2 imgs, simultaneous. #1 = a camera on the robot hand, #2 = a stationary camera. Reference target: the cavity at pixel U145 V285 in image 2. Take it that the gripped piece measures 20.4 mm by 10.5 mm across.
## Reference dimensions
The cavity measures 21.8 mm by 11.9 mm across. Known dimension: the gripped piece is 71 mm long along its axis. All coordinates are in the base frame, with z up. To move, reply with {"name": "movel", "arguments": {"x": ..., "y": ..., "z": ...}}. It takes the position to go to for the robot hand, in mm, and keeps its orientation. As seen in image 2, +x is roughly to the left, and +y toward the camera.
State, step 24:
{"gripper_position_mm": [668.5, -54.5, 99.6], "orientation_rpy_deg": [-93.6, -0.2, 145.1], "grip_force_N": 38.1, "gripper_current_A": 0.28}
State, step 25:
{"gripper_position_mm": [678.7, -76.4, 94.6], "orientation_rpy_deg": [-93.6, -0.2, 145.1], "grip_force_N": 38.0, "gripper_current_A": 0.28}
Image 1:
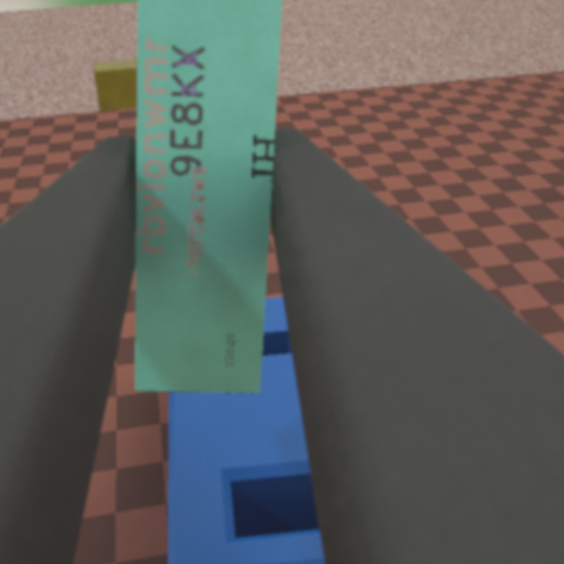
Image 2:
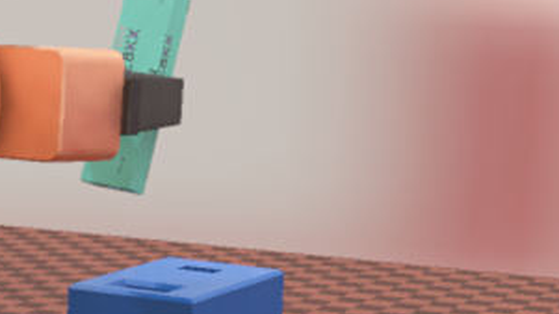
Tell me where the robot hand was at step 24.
[668.5, -54.5, 99.6]
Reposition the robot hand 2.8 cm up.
{"name": "movel", "arguments": {"x": 678.7, "y": -76.4, "z": 122.6}}
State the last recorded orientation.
[-93.6, -0.2, 145.1]
